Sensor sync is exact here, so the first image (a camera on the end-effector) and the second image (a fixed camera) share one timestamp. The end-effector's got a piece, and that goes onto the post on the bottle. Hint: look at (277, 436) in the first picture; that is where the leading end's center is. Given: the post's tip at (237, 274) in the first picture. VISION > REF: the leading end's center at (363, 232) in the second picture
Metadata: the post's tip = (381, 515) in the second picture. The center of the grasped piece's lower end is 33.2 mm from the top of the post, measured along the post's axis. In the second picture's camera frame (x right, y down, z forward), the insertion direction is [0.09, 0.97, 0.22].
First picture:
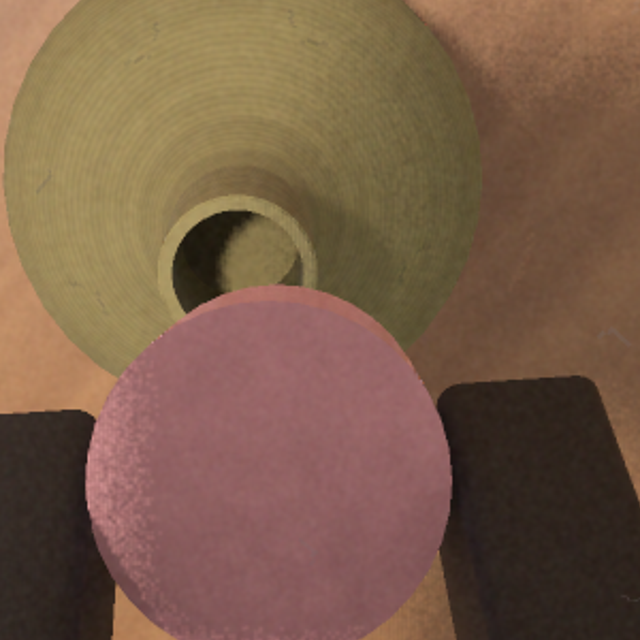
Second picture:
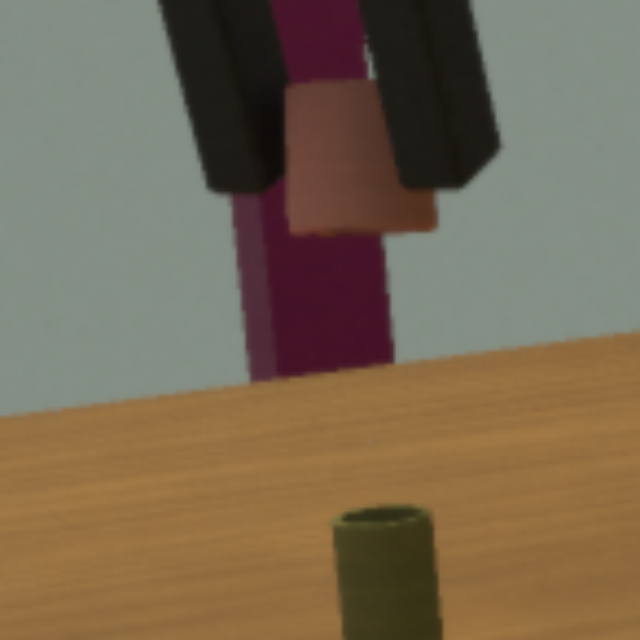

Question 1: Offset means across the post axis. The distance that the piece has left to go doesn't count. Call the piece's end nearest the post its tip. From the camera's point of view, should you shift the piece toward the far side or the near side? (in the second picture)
The far side
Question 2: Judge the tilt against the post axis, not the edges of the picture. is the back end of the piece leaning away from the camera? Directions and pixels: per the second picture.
yes
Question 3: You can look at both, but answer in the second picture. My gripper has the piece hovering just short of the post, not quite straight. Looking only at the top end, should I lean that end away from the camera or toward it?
Toward the camera.
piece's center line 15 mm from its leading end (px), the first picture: (270, 479)
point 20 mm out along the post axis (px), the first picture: (232, 340)
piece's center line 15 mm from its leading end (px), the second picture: (359, 97)
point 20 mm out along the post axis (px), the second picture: (365, 344)
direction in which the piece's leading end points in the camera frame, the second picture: [0.03, 1.00, 0.07]
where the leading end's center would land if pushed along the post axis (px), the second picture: (390, 519)
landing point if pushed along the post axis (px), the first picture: (274, 304)
